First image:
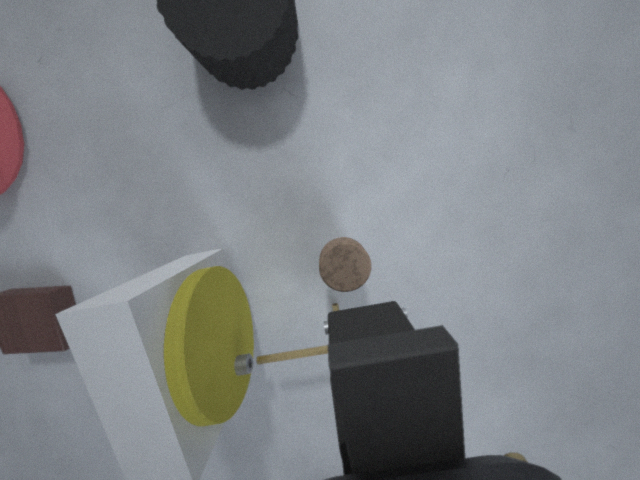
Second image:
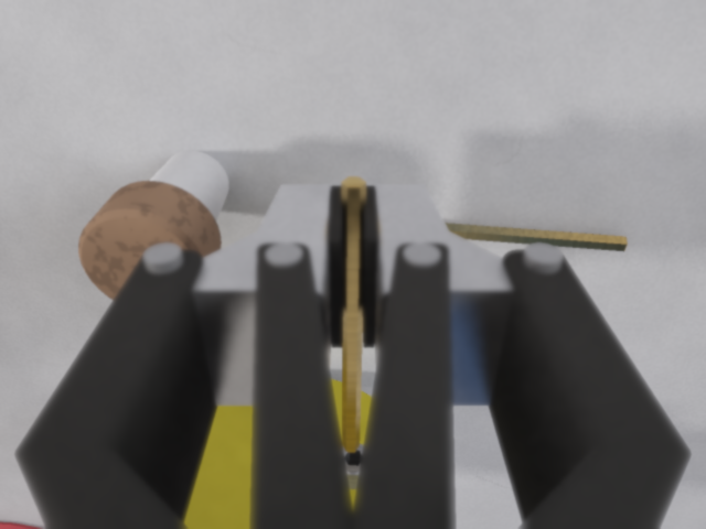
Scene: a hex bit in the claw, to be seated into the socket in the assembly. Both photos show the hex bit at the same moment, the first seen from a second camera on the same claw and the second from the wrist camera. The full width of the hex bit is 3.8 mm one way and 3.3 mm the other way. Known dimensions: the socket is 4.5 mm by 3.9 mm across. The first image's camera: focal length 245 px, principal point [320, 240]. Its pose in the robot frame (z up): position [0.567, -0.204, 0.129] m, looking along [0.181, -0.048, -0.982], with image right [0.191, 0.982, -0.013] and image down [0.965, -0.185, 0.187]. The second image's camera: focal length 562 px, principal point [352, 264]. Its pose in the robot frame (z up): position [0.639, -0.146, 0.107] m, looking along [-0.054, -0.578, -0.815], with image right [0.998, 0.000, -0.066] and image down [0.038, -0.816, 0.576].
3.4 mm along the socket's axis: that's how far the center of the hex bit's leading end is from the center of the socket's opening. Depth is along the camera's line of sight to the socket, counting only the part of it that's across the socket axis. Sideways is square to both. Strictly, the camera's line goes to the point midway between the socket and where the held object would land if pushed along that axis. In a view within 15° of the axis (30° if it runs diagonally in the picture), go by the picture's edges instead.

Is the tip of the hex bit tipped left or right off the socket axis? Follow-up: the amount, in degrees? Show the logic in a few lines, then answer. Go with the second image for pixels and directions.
Tip at [350, 446]
50 mm back along its center line: [353, 254]
If it were straight, that would be at [350, 254]
The difference has a component of 2.8 px right
At about 6.11 px/mm, that's 2.8 / 6.11 = 0.5 mm
Its rear end leans asin(0.5 / 50) = 1° that way, so its tip points left
Answer: 1° left
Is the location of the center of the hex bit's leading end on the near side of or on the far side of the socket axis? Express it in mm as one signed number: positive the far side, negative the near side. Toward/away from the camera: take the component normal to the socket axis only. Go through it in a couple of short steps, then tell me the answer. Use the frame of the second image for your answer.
The second image: tip at [350, 446], socket at [353, 457]
The first image: tip at [257, 360], socket at [250, 363]
Let g be the gap along the axis, d the offset away from the second image's camera, and s the offset to the right in the second image
s ≈ -0.7 mm
In the second image it looks 2.3 mm out along the axis: 0.58 g + 0.81 d = 2.3
In the first image it looks 3.1 mm out along the axis: 0.93 g + 0.28 d + 0.23 s = 3.1
Solving: g = 3.4 mm, d = 0.4 mm
Answer: +0.4
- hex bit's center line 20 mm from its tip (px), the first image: [301, 353]
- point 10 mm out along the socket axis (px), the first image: [271, 359]
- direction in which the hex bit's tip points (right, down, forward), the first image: [-0.98, 0.18, 0.05]
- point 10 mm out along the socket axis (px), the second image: [354, 427]
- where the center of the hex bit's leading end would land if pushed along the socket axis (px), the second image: [350, 456]
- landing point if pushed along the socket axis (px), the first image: [250, 361]
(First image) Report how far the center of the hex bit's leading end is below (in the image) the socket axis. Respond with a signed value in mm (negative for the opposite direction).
-0.7
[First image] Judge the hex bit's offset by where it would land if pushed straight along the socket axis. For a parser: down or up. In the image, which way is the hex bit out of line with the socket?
up
